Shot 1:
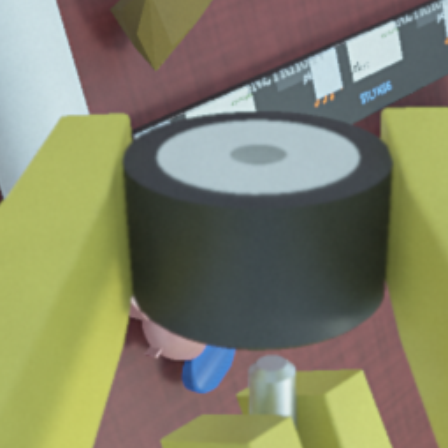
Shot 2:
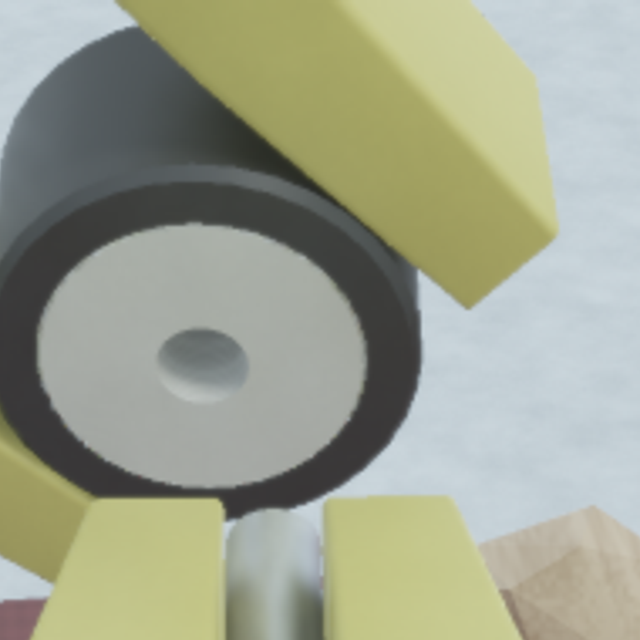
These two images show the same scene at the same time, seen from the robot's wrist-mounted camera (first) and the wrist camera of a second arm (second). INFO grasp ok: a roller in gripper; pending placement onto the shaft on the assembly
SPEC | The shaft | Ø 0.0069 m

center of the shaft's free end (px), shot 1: (271, 363)
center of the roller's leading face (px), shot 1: (259, 288)
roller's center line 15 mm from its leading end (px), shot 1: (258, 183)
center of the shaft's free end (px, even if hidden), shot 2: (273, 533)
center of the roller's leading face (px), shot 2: (202, 366)
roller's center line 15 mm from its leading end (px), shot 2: (205, 242)
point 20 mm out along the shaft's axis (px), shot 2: (269, 355)
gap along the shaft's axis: 15 mm
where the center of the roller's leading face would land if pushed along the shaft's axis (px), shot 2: (200, 504)
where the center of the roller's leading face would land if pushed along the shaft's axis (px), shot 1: (261, 384)
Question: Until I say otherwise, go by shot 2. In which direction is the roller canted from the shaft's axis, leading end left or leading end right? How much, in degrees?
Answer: left, 1°
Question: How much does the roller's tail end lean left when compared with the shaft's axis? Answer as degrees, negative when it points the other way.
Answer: -1
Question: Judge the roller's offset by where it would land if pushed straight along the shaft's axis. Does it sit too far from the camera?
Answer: No.
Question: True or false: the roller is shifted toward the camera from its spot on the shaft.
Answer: True
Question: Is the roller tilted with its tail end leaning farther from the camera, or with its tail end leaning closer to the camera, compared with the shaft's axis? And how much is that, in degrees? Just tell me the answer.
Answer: closer, 1°
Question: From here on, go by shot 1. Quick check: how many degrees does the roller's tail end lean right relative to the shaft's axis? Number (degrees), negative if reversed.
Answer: 1
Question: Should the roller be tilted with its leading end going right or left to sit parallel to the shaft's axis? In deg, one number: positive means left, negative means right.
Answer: -1
